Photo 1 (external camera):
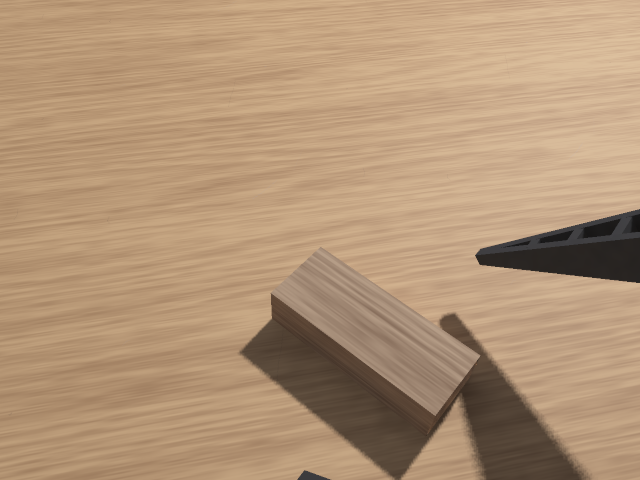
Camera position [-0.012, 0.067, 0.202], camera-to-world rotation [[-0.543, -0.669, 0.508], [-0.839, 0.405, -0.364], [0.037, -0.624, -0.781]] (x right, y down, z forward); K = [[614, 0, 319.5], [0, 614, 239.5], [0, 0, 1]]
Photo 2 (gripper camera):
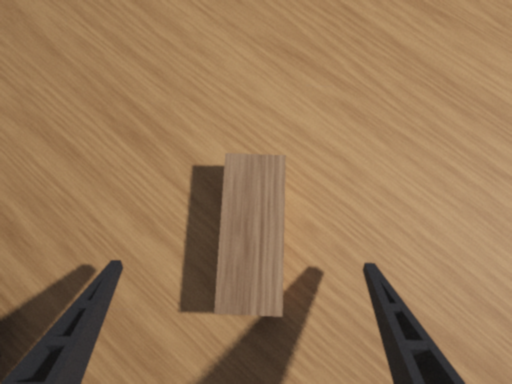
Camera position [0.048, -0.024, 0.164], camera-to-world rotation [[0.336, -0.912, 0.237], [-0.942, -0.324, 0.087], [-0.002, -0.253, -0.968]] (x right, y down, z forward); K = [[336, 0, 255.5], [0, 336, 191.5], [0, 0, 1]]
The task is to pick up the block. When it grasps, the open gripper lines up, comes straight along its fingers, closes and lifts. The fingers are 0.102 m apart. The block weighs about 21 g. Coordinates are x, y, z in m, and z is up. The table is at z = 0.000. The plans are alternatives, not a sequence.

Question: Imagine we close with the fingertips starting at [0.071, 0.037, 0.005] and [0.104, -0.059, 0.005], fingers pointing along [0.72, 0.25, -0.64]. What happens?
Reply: It's held firmly, and lifts cleanly.

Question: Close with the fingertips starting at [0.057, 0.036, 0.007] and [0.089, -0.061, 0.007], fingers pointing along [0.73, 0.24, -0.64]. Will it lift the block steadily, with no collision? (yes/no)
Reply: yes

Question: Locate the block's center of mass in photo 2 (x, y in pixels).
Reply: [252, 232]

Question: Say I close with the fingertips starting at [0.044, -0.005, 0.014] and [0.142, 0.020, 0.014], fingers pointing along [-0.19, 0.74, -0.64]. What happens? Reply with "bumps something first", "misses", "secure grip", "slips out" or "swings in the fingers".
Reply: bumps something first

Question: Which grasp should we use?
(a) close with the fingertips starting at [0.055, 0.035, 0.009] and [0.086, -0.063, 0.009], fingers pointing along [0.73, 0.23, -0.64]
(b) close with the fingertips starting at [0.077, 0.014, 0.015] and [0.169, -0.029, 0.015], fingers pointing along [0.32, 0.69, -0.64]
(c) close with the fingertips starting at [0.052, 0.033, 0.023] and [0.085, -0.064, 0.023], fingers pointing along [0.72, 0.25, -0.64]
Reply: (a)

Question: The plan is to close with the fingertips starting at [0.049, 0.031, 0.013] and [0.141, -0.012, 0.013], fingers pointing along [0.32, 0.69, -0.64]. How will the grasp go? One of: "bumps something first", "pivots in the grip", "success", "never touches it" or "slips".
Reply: slips

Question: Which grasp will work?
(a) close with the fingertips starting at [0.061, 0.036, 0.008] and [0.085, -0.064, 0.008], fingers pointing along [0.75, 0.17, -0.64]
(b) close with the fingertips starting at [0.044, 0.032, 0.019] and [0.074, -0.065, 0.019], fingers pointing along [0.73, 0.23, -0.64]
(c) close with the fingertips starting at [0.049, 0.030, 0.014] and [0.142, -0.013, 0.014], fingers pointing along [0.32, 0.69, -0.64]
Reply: (a)

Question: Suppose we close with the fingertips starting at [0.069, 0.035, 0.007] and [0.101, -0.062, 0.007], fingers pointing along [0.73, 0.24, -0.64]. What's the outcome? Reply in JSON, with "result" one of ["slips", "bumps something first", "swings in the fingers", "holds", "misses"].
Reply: {"result": "holds"}

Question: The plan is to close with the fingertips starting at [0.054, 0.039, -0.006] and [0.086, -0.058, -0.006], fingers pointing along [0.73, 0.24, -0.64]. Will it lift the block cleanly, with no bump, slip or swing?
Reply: No.

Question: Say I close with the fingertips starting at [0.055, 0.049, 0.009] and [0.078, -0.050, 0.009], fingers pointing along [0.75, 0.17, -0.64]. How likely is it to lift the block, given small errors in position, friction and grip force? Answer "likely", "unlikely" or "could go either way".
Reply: likely
